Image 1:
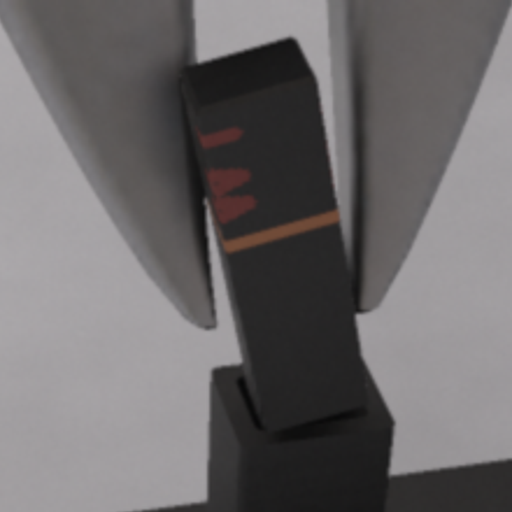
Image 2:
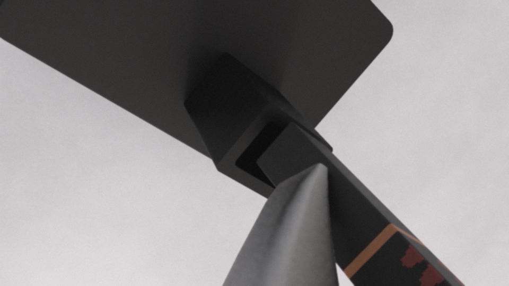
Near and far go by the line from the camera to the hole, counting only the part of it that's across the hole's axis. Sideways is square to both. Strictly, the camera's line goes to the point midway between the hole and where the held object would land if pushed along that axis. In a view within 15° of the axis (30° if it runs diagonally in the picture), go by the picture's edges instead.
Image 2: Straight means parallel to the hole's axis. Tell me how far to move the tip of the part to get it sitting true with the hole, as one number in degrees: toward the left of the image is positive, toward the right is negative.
-3°

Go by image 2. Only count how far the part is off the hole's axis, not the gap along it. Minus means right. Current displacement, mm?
-4 mm

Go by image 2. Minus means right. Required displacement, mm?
4 mm

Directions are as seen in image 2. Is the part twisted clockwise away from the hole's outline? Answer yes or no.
Yes

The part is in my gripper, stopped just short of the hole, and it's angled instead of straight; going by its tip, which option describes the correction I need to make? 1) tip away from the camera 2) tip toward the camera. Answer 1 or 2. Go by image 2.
1

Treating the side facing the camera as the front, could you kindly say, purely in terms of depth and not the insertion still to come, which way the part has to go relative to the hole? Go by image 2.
Toward the back
